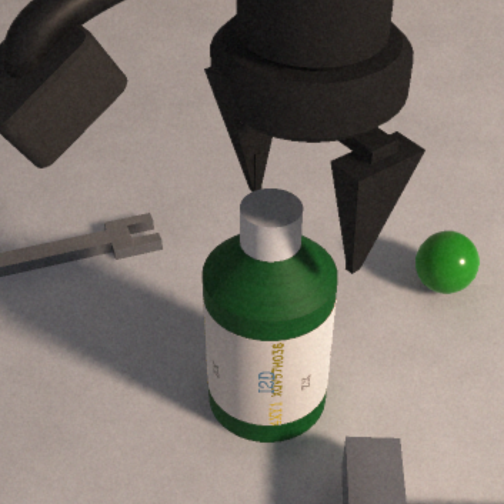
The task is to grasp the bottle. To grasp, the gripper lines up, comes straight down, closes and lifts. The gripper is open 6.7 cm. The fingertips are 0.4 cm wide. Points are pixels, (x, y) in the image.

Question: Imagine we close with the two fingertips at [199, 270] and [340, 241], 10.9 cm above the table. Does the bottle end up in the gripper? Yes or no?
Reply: Yes
